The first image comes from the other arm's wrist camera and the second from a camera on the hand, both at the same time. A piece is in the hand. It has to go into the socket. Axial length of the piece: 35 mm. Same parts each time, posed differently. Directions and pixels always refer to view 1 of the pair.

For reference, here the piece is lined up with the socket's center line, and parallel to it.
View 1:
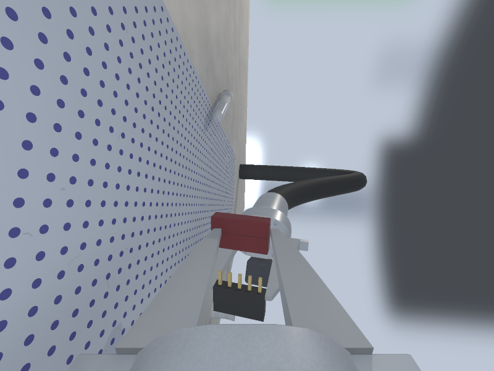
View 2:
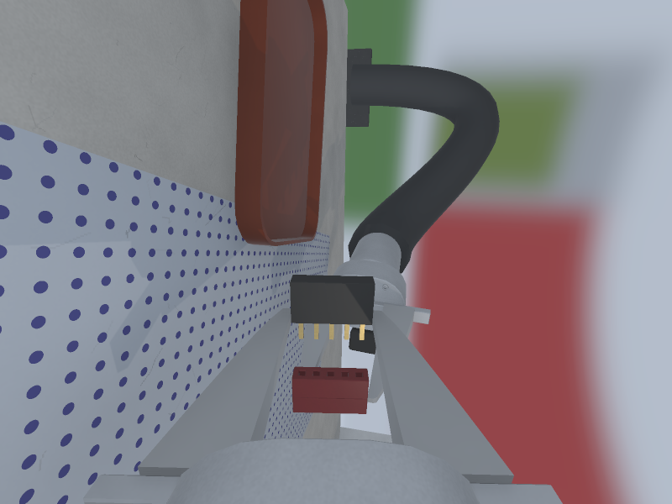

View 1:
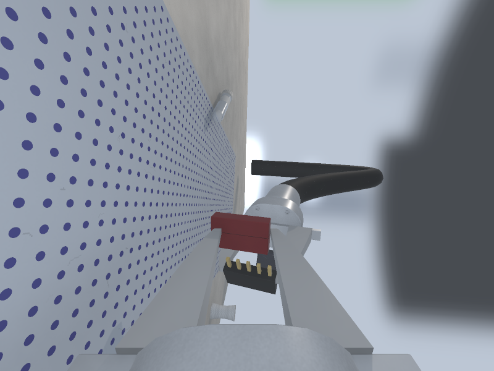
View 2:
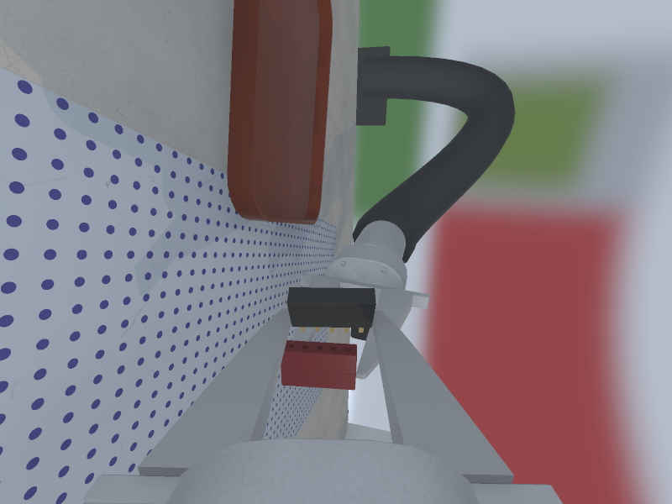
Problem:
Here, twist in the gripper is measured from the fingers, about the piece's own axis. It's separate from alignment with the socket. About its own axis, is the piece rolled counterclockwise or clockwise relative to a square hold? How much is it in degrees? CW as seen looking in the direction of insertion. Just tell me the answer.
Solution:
0°
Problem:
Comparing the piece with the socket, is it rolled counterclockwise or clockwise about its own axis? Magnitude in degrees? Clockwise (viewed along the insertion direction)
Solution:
counterclockwise, 3°
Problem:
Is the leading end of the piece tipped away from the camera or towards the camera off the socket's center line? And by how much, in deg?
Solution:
towards, 28°
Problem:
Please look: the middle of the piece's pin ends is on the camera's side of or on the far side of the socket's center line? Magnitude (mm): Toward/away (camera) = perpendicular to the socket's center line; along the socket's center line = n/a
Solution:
camera's side, 5 mm
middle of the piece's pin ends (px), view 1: (247, 262)
